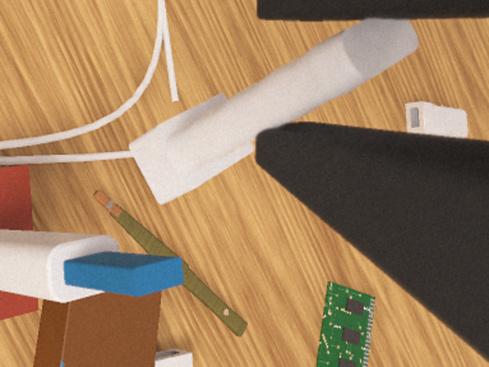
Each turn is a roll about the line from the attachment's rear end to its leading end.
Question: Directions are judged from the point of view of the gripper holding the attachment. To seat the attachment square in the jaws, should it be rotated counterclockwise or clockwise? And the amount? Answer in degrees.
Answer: 18 degrees clockwise

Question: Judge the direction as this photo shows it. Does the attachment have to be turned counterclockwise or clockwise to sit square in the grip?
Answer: Clockwise

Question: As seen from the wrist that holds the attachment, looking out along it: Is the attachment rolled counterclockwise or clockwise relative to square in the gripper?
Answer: Counterclockwise

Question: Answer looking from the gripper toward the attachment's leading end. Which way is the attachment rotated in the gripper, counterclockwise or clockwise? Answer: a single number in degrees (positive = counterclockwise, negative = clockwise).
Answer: +18
